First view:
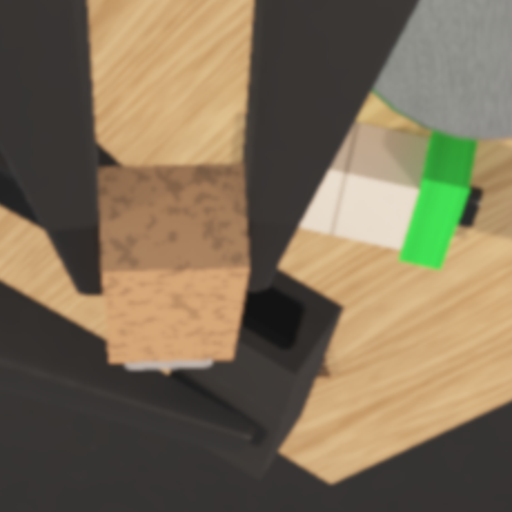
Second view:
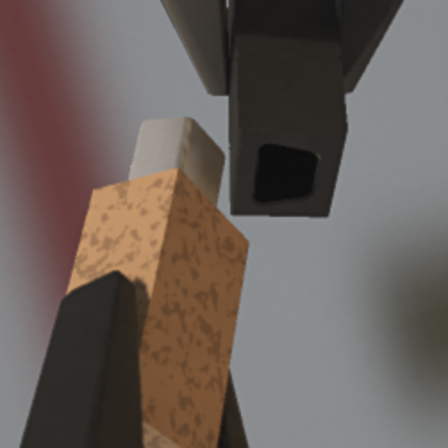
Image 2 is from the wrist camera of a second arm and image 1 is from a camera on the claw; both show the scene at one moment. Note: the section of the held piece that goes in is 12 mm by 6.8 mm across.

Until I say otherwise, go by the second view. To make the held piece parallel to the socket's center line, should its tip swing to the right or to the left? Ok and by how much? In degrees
9 degrees left
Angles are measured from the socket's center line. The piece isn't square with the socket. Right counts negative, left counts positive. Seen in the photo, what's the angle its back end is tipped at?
9°
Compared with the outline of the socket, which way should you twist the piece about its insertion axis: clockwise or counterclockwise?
Twist it clockwise.
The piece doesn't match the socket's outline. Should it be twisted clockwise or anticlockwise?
clockwise
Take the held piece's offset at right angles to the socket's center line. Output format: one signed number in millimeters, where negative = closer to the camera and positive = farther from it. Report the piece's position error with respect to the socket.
-9
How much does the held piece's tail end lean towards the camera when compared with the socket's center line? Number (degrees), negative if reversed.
-1
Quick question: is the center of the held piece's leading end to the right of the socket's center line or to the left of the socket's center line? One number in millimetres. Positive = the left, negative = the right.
13
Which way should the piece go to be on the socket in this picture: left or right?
right
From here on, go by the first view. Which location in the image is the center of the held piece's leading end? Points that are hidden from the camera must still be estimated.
[167, 345]
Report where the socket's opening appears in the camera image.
[263, 307]
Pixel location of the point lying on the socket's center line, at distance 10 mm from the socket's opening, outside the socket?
[273, 270]
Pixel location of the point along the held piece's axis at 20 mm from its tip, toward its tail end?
[170, 292]
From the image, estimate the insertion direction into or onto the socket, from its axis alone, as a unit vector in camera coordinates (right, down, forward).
[-0.10, 0.34, 0.94]
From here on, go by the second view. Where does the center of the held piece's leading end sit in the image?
[188, 142]
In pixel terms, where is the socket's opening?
[286, 176]
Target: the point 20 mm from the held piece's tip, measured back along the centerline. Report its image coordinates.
[160, 274]
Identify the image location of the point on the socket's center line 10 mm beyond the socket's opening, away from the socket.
[289, 238]
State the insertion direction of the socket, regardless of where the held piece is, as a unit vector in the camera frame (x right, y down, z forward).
[-0.03, -0.84, 0.54]
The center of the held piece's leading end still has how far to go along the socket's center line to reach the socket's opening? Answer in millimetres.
1 mm
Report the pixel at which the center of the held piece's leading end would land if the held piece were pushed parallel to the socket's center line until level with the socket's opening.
[188, 136]
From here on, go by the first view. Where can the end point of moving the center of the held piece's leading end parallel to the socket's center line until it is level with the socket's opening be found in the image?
[167, 348]
